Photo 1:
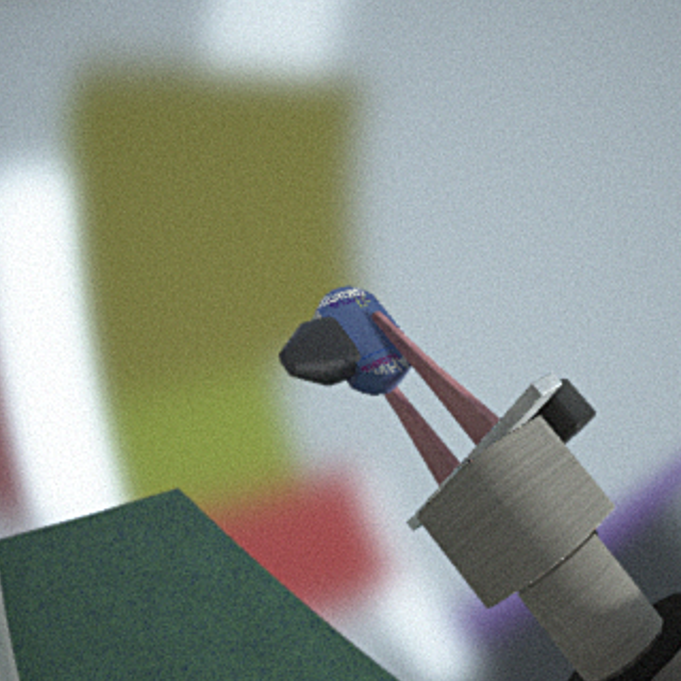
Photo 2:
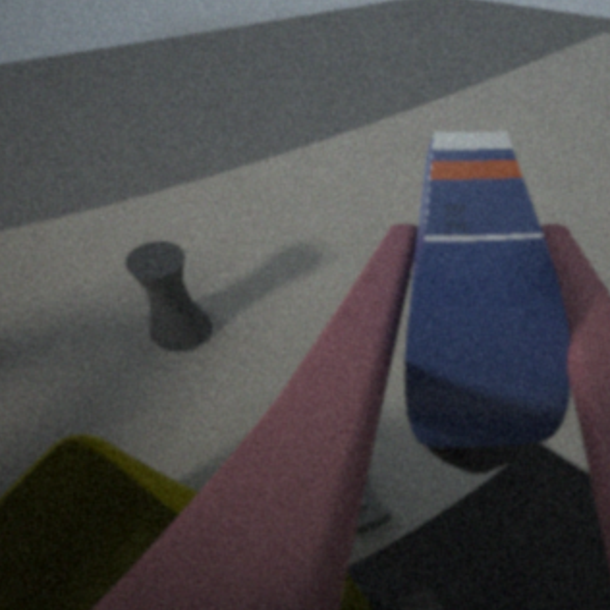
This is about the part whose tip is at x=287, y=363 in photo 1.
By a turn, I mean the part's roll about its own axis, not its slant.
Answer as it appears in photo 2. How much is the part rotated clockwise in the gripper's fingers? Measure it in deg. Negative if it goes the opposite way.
-3
